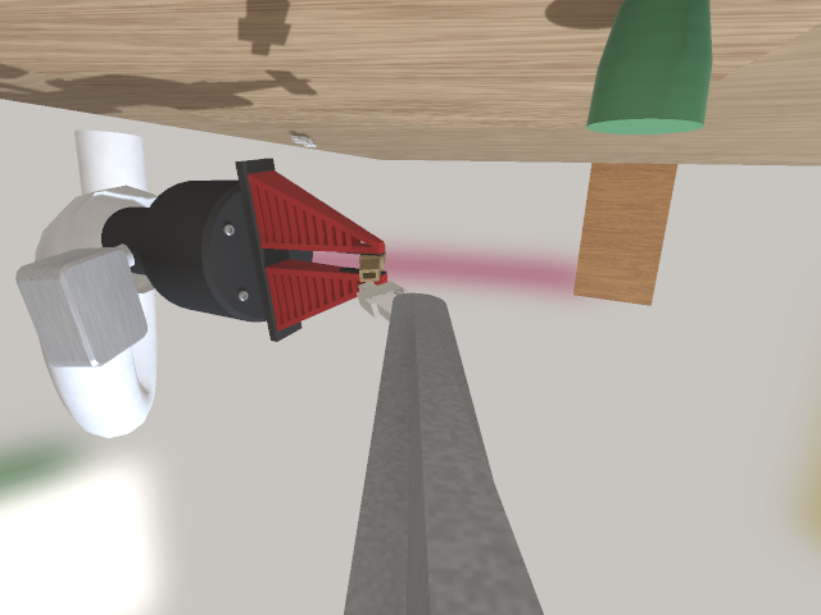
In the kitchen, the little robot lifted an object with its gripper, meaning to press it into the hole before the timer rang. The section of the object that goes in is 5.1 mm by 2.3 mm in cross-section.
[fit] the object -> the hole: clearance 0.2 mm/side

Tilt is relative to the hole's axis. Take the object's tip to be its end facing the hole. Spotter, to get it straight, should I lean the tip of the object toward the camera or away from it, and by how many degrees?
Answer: Toward the camera, 13°
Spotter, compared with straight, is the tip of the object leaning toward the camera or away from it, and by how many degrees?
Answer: Away from the camera, 13°
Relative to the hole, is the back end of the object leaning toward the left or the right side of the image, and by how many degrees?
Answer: Toward the right side, 15 degrees
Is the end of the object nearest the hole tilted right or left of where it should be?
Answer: left
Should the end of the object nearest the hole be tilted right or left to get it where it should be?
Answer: right
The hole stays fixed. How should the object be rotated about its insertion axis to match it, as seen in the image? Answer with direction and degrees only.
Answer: clockwise 10 degrees
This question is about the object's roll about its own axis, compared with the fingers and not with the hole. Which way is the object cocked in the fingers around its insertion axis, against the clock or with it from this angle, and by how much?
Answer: Against the clock, 18°
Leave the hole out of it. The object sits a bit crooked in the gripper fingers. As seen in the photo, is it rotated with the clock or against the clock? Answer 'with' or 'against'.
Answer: against
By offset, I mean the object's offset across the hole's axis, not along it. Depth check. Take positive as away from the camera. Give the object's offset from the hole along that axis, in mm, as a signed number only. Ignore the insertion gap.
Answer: -2.4
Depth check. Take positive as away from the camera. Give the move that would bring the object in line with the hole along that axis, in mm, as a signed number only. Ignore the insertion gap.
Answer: +2.4
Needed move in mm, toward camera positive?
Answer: -2.4 mm
